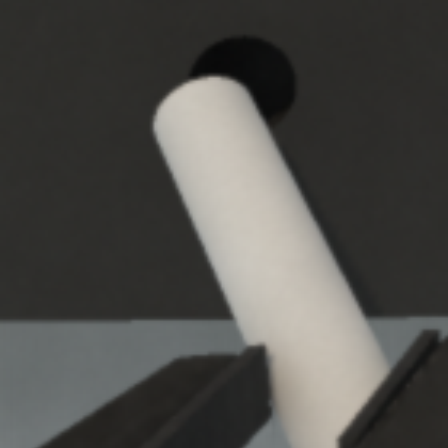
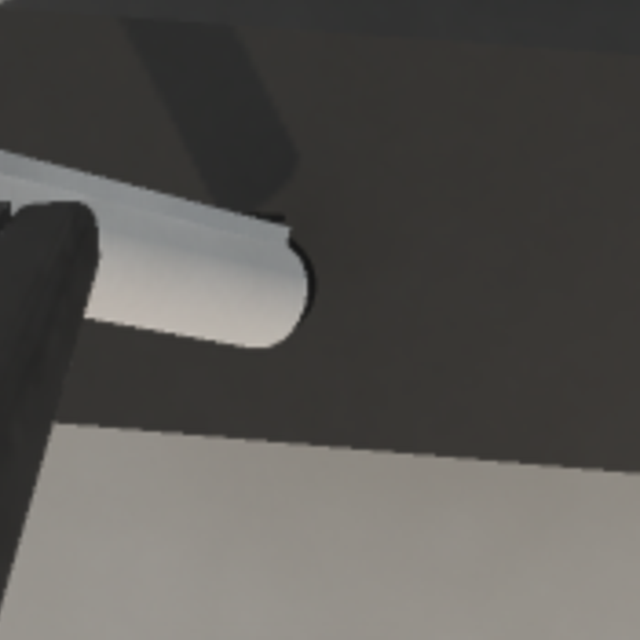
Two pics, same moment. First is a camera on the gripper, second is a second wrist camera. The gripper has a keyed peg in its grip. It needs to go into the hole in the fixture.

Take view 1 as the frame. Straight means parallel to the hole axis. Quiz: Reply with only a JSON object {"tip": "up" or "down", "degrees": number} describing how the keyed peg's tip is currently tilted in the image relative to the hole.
{"tip": "up", "degrees": 23.7}
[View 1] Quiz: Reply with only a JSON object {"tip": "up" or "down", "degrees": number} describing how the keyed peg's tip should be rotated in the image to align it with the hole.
{"tip": "down", "degrees": 23.7}
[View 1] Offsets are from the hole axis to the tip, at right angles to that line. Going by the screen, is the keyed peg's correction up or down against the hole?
The correction is up on the screen.
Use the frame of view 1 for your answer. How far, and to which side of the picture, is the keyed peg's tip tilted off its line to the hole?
22.3° to the left
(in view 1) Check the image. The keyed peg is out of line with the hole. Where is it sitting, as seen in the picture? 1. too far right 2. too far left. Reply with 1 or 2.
2
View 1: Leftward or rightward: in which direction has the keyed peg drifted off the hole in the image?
Leftward
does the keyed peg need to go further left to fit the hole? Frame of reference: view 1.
no
